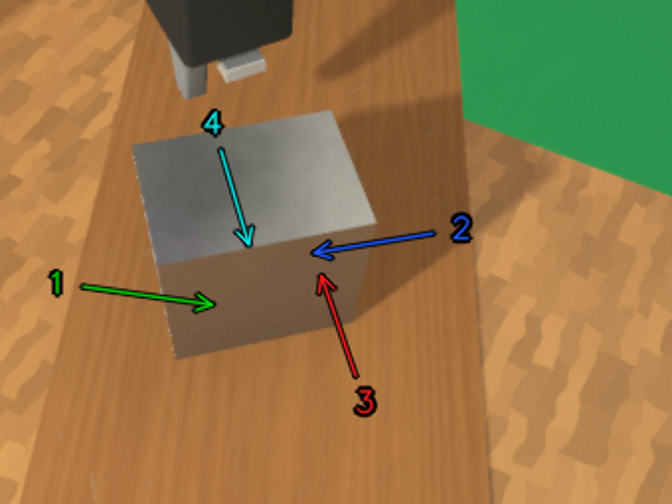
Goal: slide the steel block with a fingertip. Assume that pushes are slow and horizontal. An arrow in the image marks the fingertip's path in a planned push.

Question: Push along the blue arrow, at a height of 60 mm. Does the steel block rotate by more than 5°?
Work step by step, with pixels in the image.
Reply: The push goes from (433, 233) to (314, 252).
In the image, it goes mostly left.
The center of mass is at (250, 240). Projected to the push's height, it's at (250, 213).
The push's line passes below the center of mass.
Pushing left, below the center of mass, turns it clockwise.
Answer: Yes
